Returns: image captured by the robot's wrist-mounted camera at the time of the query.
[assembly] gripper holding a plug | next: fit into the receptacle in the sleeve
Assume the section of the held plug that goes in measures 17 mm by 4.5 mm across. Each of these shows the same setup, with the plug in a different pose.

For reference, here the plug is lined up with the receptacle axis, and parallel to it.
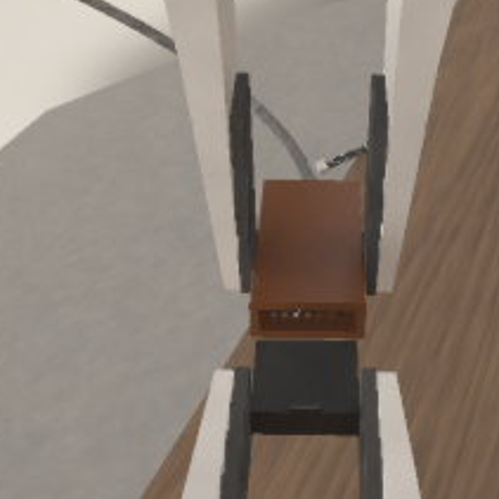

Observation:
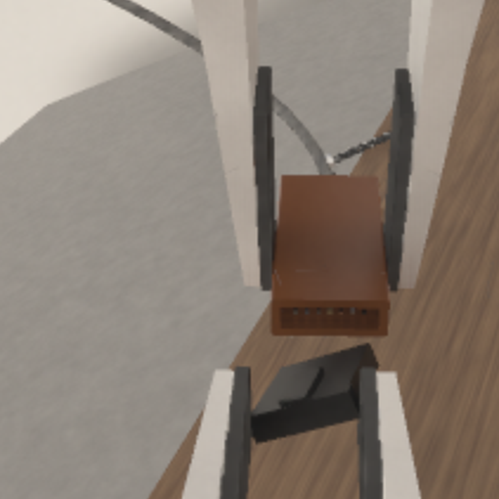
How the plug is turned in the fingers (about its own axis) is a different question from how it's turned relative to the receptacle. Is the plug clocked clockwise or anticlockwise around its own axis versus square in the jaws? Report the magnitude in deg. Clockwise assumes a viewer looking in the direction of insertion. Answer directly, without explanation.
Anticlockwise, 25°
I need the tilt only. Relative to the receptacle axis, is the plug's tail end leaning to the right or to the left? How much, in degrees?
Left, 14°
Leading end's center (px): (329, 365)
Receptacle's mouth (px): (329, 318)
